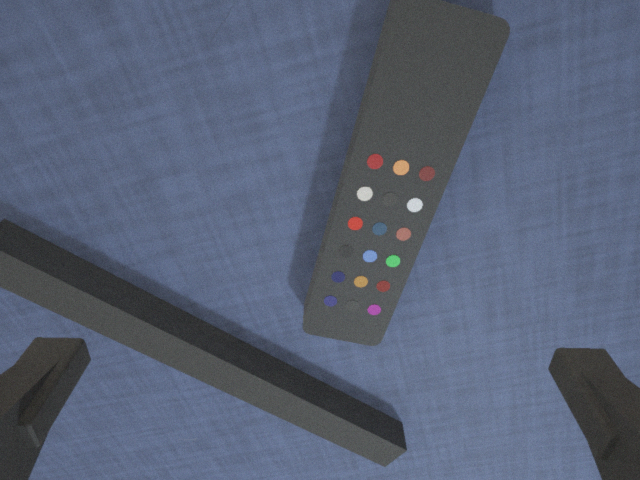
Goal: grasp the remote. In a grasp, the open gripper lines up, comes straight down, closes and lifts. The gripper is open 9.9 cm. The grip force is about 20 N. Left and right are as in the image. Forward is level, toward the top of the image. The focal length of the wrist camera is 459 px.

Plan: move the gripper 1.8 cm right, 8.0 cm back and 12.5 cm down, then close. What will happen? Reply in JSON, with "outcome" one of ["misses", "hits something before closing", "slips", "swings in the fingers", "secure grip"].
{"outcome": "secure grip"}

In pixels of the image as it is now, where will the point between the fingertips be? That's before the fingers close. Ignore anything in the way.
[356, 293]

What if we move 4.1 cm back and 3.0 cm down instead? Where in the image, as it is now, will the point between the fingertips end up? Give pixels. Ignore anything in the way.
[320, 380]
